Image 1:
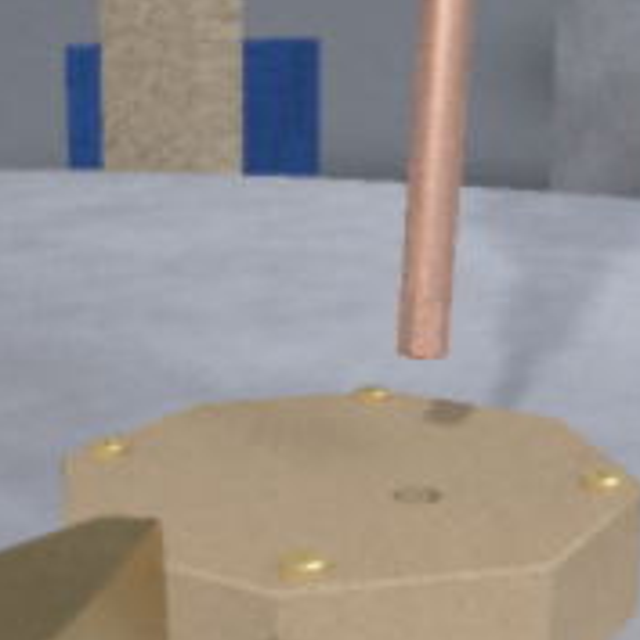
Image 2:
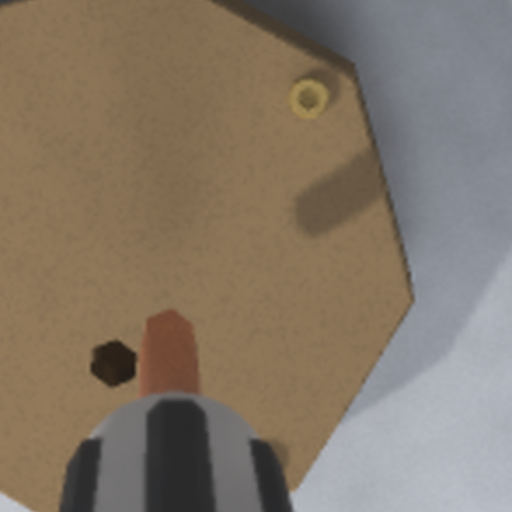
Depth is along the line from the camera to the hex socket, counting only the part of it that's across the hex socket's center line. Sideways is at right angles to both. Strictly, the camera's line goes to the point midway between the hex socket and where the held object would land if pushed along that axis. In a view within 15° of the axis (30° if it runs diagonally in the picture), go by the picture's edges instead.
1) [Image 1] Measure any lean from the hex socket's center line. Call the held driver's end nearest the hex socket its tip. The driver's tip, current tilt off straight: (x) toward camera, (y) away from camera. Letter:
x
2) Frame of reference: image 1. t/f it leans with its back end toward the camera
false
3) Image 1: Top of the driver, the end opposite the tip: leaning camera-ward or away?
Away
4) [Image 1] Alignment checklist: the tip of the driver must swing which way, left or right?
right
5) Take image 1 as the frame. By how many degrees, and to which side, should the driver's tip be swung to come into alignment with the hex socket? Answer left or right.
3 degrees, right
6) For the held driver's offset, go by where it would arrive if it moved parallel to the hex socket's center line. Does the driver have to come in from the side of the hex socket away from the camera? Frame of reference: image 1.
Yes
